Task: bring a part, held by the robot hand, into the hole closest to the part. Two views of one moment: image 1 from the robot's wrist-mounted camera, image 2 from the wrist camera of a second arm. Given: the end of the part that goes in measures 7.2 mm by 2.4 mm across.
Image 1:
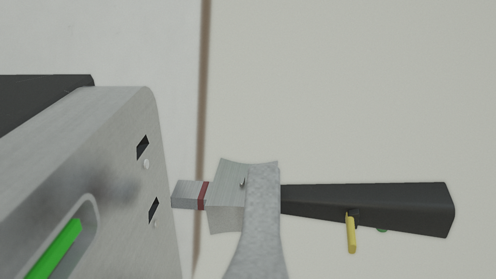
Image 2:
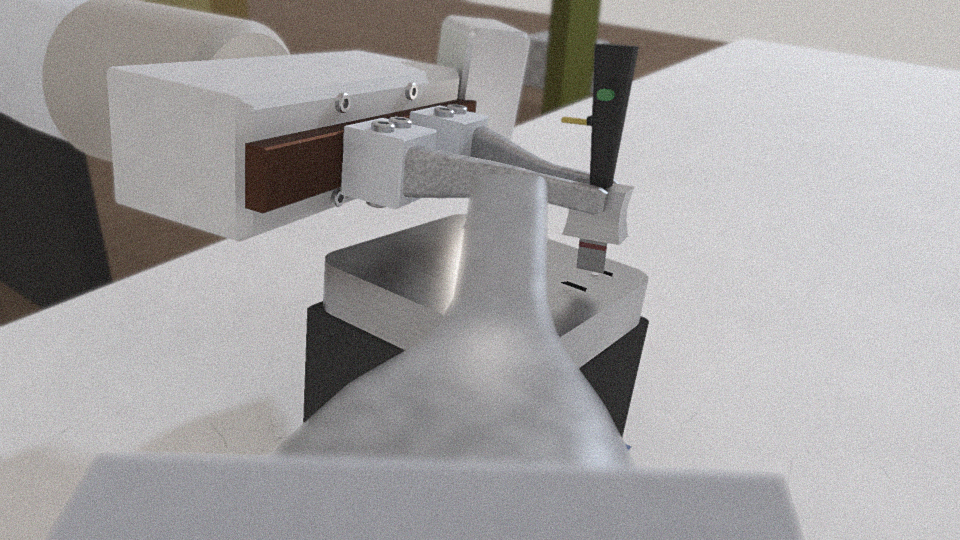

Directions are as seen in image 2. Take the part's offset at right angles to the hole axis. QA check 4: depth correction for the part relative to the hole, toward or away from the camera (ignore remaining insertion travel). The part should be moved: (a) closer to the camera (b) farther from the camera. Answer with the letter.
a
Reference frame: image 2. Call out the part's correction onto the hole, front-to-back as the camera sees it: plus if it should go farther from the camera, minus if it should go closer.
-1.6 mm
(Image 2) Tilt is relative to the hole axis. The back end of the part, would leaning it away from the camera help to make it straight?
No
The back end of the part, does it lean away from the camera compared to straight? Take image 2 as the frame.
Yes
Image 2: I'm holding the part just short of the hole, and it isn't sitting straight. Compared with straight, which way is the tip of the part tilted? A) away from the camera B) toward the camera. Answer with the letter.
B
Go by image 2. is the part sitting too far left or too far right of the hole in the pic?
too far right
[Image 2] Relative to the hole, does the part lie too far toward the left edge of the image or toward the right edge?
It lies too far toward the right edge.
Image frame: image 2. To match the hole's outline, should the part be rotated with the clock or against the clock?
with
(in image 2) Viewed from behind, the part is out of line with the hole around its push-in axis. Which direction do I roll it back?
Clockwise
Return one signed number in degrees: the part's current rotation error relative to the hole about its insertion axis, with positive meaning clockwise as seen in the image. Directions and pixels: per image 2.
-10
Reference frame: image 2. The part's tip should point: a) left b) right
a
